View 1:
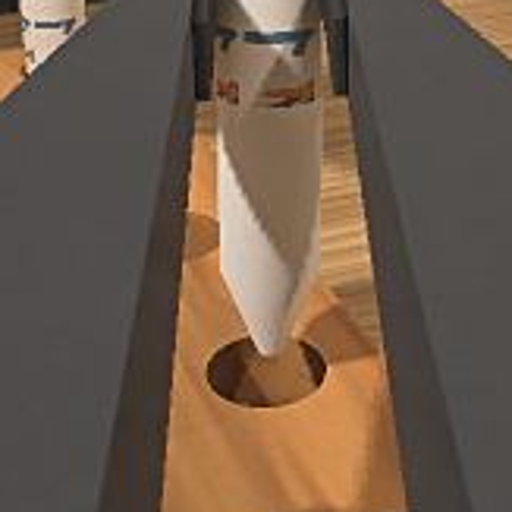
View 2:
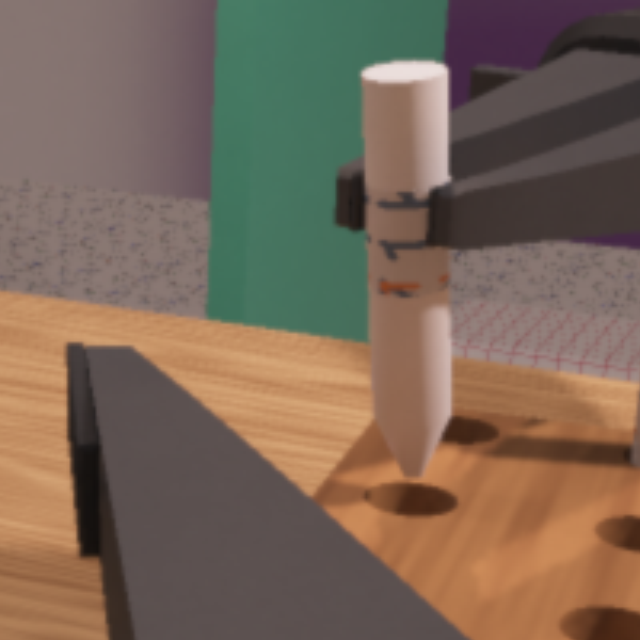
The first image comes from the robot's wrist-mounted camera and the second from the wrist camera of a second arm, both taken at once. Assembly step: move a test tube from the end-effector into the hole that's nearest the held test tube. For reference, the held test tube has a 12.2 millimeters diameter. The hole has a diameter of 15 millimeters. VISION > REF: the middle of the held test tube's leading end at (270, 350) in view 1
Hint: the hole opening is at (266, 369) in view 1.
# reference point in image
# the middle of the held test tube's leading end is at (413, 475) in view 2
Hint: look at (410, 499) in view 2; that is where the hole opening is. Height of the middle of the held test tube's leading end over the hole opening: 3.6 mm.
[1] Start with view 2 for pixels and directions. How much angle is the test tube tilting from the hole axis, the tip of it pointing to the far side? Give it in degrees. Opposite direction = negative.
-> +5

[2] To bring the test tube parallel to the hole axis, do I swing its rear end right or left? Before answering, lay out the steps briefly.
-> Tip at (413, 475)
50 mm back along its center line: (406, 172)
If it were straight, that would be at (437, 165)
The difference has a component of 29.7 px left
At about 6.8 px/mm, that's 29.7 / 6.8 = 4.4 mm
Its rear end leans asin(4.4 / 50) = 5° that way, so its tip points right
Answer: right
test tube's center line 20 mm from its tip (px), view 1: (270, 194)
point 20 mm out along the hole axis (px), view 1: (261, 226)
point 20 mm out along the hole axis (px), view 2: (419, 380)
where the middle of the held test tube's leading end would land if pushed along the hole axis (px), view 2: (411, 496)
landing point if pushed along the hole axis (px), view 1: (271, 375)

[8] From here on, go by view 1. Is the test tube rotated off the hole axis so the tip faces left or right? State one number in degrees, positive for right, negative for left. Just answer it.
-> -1
